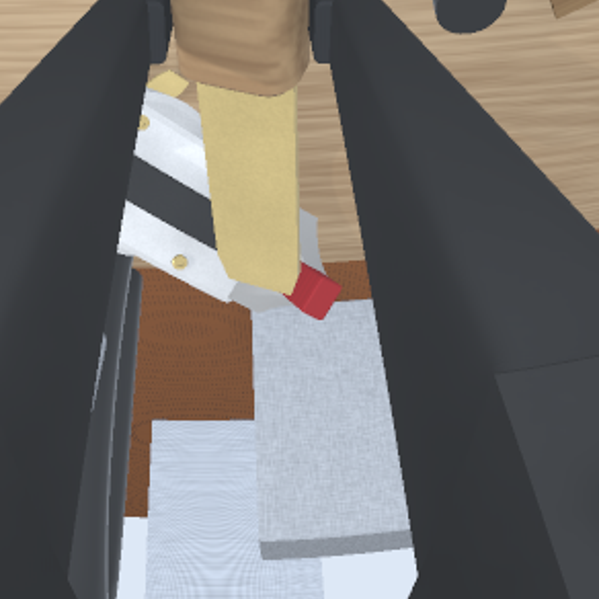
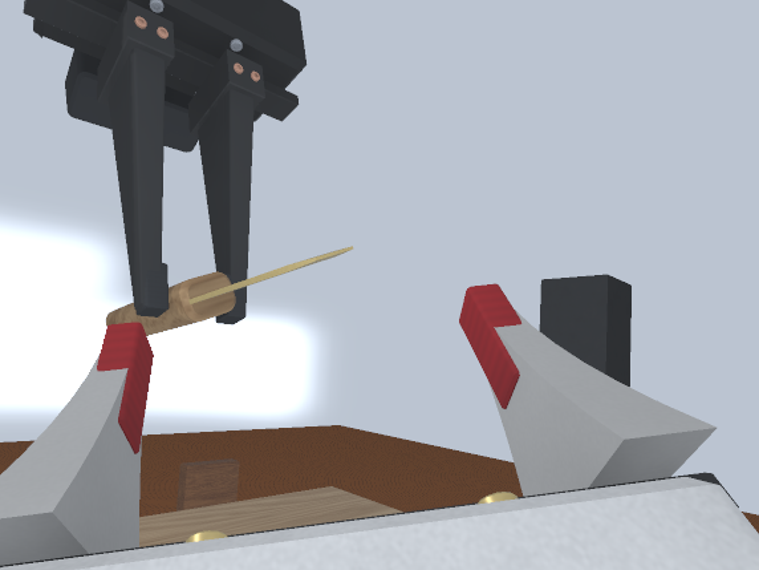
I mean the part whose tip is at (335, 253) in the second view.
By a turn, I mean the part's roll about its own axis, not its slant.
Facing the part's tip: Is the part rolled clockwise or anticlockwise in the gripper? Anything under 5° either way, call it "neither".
Anticlockwise
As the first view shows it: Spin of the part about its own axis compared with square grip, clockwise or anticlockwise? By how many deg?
22.7° clockwise
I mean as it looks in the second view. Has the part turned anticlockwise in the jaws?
Yes
